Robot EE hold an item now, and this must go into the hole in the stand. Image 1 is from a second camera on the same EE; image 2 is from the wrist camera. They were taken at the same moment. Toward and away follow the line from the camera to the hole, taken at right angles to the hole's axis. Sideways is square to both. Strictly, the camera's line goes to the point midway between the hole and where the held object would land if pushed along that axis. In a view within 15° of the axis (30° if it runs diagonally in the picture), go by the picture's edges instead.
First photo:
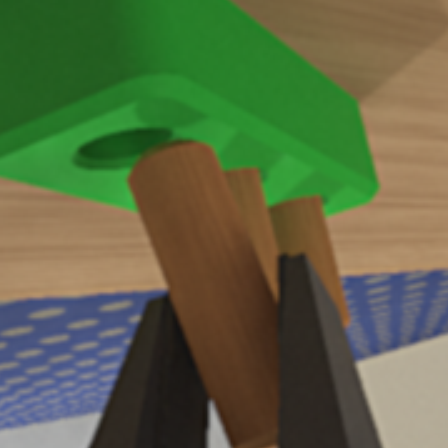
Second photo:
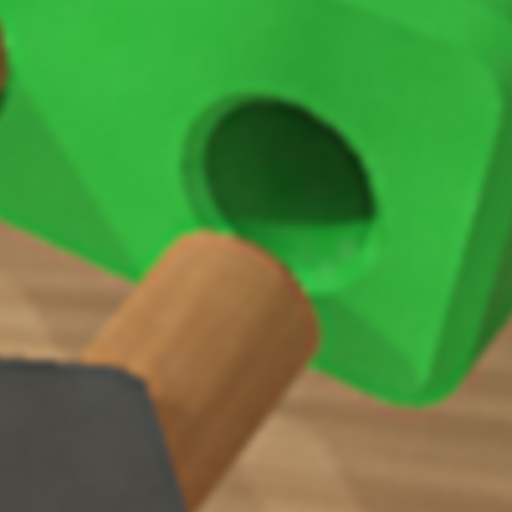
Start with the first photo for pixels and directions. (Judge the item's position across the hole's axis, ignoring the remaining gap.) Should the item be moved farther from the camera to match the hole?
Yes
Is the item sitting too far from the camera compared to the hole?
No
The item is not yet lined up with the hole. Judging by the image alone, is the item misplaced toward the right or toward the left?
Toward the right
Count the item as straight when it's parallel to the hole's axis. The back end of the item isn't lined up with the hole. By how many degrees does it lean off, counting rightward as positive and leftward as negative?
+9°
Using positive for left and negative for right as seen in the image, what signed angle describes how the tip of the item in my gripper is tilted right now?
9°
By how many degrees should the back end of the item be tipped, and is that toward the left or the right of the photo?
9°, toward the left.
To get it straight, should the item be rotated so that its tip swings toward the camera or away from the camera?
Toward the camera
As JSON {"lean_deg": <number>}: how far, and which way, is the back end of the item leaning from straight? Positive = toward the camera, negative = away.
{"lean_deg": 4}
